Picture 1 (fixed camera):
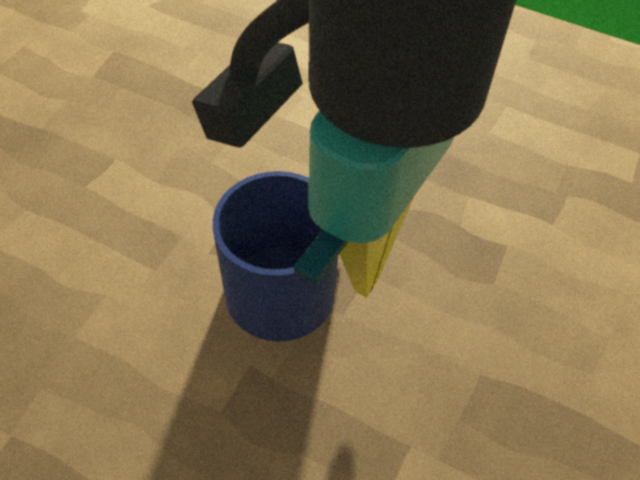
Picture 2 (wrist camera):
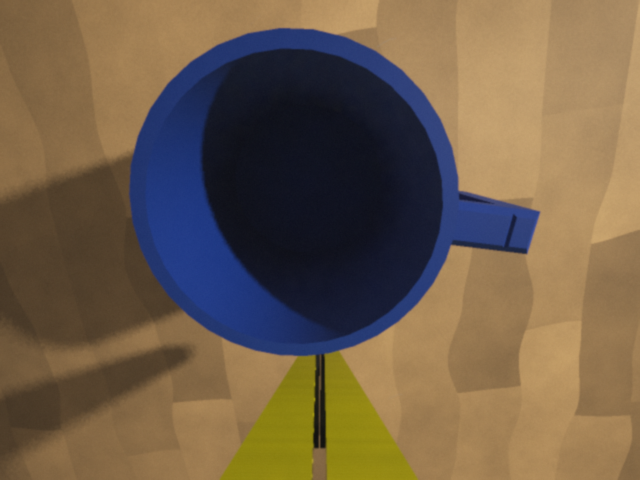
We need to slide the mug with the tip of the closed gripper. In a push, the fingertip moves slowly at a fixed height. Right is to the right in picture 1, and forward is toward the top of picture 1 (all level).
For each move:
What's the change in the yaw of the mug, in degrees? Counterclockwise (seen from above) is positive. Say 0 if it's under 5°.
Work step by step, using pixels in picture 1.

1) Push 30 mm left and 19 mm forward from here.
Center of mass: (285, 257)
Path: (365, 288) to (313, 259)
The line of the push goes through the center of mass.
That leaves almost no lever to turn it.
Answer: 0
